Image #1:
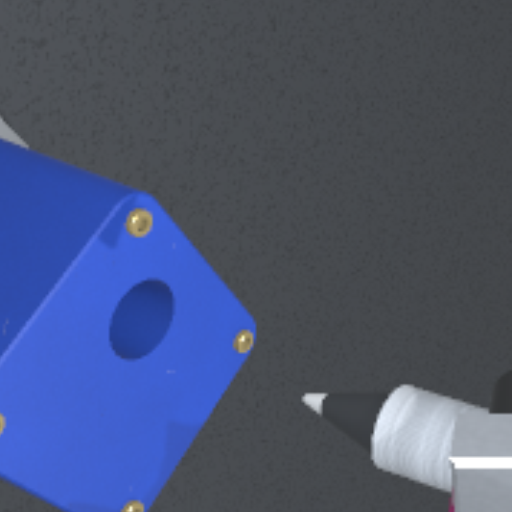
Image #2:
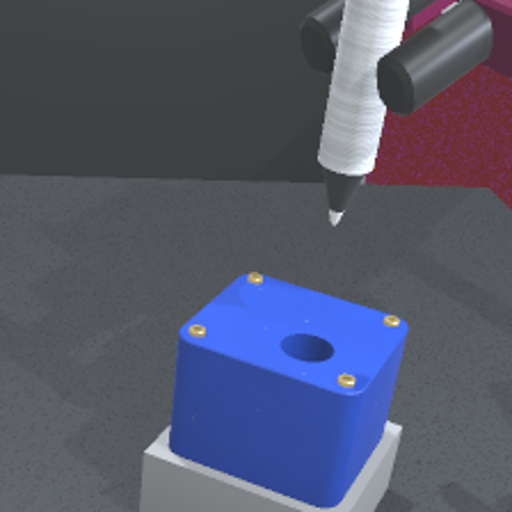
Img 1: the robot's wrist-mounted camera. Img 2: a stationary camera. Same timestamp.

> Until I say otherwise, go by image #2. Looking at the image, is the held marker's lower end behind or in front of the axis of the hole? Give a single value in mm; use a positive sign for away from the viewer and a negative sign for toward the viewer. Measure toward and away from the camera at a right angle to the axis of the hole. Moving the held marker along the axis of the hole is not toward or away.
1
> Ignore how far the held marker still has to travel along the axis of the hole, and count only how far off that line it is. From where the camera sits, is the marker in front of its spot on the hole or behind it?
behind
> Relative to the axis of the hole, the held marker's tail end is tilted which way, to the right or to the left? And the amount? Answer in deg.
Right, 1 degree
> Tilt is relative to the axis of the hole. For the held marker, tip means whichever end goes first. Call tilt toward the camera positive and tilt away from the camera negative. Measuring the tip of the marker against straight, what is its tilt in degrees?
-5°
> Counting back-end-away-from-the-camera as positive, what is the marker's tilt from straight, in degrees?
-5 degrees
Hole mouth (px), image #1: (142,319)
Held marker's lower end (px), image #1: (305,397)
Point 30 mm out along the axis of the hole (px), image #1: (278,377)
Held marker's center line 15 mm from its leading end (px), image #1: (382,422)
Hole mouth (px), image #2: (307,347)
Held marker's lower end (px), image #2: (333,223)
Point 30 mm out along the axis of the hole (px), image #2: (324,249)
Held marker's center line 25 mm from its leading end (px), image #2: (351,132)
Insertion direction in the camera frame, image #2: [-0.12, 0.81, 0.58]
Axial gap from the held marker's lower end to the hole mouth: 37 mm
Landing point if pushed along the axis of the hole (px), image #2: (311,346)
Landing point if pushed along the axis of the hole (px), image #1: (135,325)
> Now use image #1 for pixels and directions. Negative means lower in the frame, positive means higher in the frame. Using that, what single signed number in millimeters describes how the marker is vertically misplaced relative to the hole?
-1 mm
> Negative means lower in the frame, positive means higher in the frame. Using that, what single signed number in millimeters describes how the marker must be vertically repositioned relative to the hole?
+1 mm
